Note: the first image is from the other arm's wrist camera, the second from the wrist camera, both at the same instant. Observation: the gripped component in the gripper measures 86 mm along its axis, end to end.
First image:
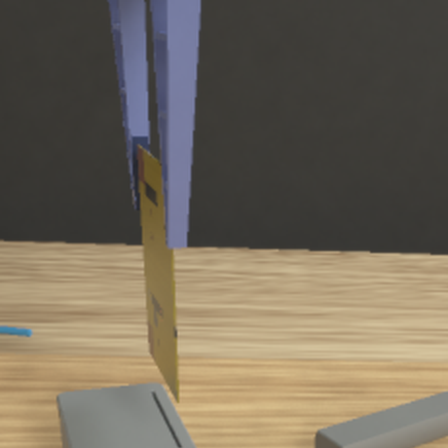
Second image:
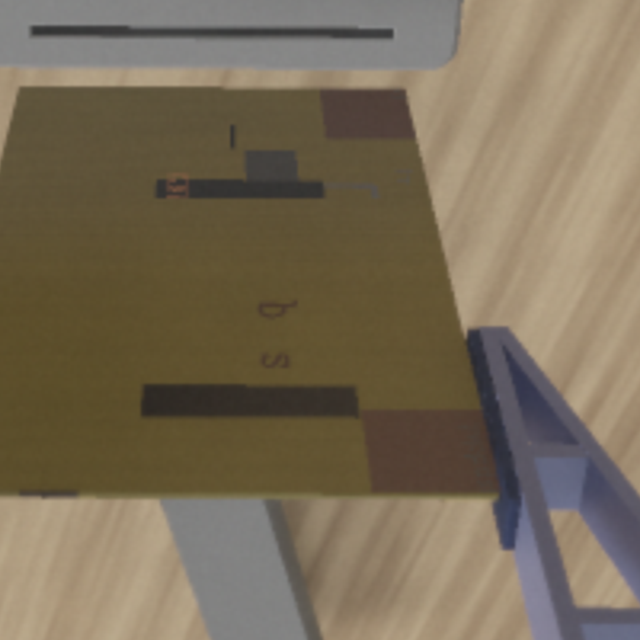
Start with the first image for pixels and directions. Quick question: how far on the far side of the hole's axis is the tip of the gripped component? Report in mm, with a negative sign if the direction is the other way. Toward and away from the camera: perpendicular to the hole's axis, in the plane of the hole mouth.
0.0
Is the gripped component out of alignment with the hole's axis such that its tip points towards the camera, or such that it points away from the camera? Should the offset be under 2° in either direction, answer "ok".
ok
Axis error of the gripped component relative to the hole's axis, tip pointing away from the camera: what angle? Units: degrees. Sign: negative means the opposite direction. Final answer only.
0.0
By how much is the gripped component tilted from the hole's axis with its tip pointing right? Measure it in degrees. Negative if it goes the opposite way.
0.0
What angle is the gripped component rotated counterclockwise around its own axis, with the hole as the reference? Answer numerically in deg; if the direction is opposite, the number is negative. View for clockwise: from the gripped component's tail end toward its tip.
0.0
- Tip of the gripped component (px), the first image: (163, 375)
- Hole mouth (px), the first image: (165, 417)
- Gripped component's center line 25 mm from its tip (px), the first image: (160, 318)
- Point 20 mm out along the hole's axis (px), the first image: (162, 374)
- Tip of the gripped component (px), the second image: (212, 89)
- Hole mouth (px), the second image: (212, 32)
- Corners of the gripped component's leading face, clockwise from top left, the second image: (28, 85), (395, 87), (394, 93), (29, 91)
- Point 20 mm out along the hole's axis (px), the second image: (212, 90)
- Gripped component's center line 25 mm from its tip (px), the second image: (211, 176)
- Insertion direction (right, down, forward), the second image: [0.00, -0.55, 0.84]
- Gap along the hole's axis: 19.3 mm
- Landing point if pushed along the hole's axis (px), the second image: (212, 33)
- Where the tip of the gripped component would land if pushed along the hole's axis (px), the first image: (165, 417)
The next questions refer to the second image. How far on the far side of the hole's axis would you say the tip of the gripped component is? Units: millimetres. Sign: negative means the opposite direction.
0.1
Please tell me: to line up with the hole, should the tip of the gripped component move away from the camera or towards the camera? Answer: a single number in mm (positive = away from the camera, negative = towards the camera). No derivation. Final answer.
-0.1
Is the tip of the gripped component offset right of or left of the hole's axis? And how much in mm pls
0.0 mm
